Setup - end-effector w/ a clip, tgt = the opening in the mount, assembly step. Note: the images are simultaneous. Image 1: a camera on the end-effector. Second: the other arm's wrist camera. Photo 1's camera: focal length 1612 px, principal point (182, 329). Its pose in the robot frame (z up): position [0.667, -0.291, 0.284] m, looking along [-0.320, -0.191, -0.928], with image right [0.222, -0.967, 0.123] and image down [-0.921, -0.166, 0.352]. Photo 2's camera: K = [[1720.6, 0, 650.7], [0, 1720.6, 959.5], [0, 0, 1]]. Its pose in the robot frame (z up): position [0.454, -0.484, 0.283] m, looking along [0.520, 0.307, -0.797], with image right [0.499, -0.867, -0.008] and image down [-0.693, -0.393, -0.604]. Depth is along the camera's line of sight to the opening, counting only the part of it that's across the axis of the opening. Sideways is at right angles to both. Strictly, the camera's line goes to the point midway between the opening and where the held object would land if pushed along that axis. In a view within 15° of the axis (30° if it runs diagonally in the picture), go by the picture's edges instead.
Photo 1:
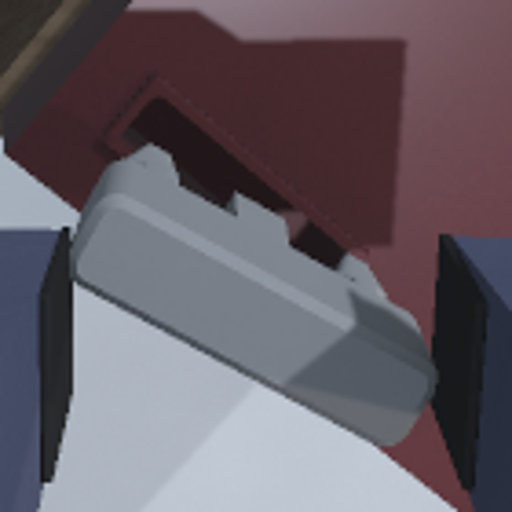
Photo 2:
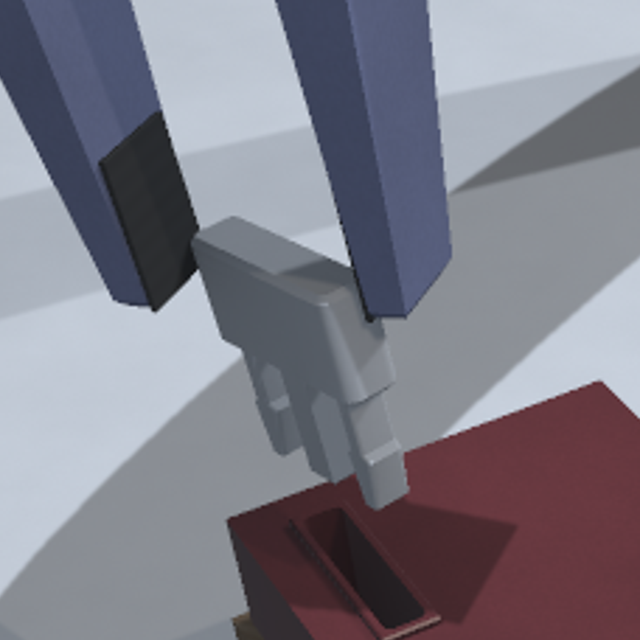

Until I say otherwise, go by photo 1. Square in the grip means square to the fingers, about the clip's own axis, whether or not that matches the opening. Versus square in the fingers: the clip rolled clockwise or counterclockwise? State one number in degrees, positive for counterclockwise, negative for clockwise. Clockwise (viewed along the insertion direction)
-29

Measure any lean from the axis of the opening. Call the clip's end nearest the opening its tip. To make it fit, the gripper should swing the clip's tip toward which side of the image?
Left

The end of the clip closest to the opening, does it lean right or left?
It leans right.

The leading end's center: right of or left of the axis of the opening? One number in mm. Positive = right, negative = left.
-1

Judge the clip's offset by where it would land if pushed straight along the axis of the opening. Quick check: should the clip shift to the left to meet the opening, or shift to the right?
It should shift to the right.

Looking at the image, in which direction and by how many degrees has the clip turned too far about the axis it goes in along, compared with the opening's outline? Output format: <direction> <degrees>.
counterclockwise 12

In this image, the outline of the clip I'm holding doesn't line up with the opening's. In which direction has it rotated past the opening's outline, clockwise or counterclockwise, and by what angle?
Counterclockwise, 12°.

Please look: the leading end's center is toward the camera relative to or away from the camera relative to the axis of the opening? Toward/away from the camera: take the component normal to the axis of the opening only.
toward

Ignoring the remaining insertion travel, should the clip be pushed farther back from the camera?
Yes.

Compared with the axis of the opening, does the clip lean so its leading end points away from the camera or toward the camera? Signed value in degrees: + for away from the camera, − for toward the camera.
+6
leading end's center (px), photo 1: (245, 229)
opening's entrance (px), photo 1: (237, 199)
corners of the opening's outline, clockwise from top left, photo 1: (157, 92), (354, 257), (314, 301), (116, 139)
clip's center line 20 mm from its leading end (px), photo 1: (250, 280)
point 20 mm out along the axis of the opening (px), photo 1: (266, 250)
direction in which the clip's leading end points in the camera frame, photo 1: [0.01, -0.31, 0.95]
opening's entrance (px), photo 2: (362, 566)
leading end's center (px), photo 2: (339, 470)
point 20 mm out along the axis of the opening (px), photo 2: (344, 464)
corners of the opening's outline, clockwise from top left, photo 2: (299, 520), (340, 505), (428, 614), (386, 631)
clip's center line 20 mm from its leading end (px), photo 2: (304, 351)
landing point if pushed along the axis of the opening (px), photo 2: (355, 557)
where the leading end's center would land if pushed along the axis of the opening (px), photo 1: (222, 187)

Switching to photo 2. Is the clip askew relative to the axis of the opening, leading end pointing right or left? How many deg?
right, 5 degrees
